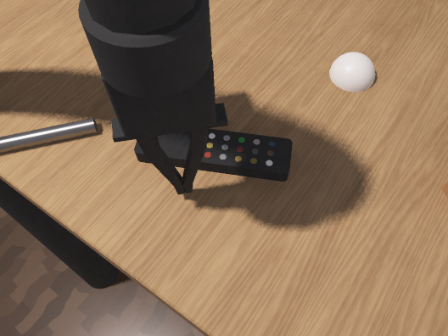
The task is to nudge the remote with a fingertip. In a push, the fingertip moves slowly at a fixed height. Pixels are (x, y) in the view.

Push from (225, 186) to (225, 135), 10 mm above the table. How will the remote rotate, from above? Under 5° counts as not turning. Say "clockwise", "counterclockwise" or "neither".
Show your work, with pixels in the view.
In the view, it goes mostly up.
The center of mass is at (213, 150).
The push's line passes right of the center of mass.
Pushing up, right of the center of mass, turns it counterclockwise.
Answer: counterclockwise
